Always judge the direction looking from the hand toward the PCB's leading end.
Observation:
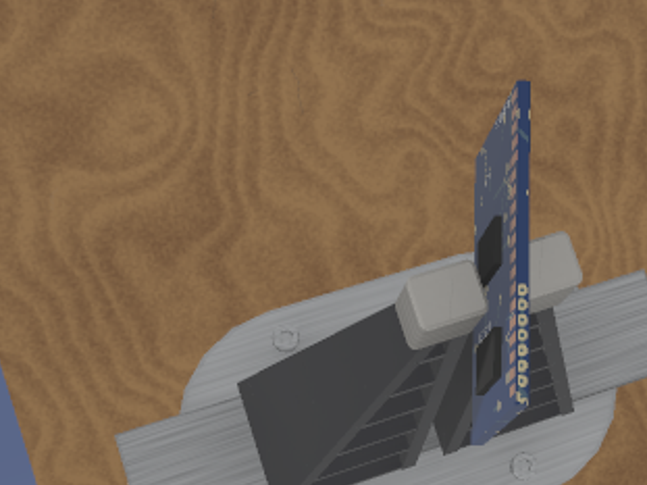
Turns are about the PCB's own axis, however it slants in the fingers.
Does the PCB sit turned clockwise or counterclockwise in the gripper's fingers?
Counterclockwise
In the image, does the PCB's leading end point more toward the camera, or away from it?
Toward
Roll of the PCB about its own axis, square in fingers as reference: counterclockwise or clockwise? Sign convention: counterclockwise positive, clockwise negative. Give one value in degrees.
+19.4
